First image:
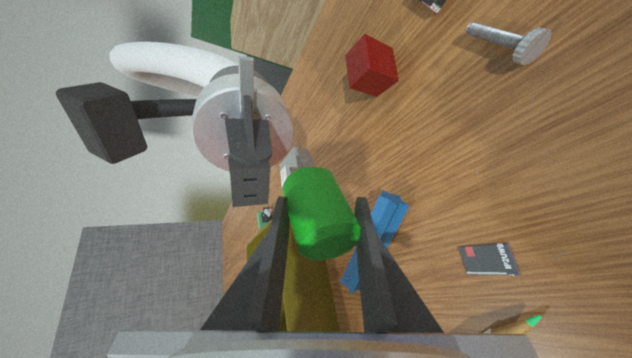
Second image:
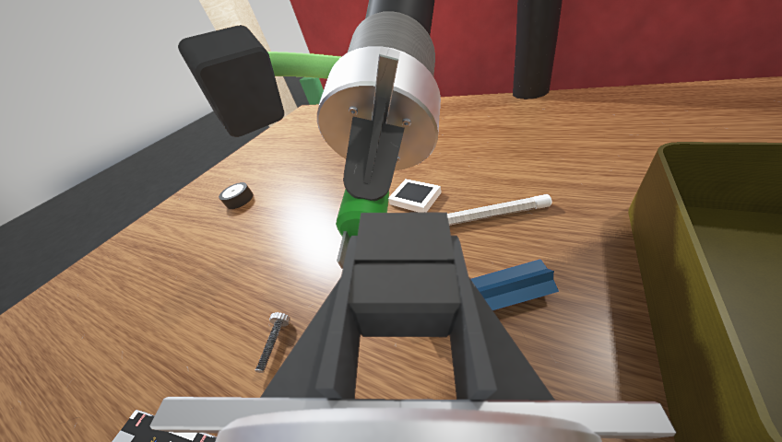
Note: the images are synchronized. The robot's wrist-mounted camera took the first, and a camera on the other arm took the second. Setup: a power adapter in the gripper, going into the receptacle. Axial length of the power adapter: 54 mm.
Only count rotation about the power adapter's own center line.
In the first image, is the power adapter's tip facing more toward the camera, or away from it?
away

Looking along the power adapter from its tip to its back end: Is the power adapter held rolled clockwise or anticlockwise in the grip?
anticlockwise

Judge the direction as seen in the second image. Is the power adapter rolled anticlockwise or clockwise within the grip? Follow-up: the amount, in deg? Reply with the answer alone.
anticlockwise, 23°
